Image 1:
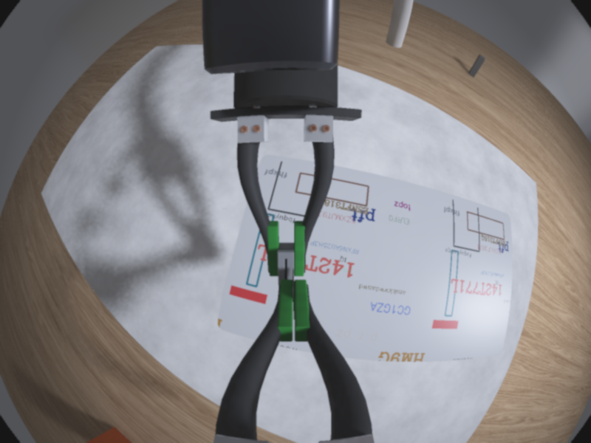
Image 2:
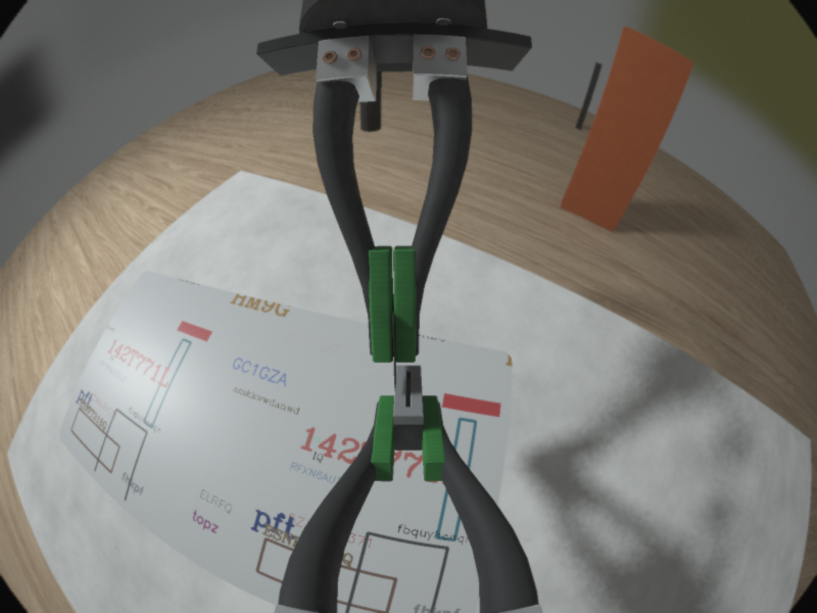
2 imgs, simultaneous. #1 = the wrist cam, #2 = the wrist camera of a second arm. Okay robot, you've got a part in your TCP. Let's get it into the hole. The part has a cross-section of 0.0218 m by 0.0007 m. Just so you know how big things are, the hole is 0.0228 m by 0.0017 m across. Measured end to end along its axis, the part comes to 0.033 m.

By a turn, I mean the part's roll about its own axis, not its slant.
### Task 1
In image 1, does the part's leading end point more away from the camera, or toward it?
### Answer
away
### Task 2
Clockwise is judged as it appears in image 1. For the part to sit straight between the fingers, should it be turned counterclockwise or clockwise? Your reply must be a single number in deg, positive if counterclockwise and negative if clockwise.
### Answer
-1.9
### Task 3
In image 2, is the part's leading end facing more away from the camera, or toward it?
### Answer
away
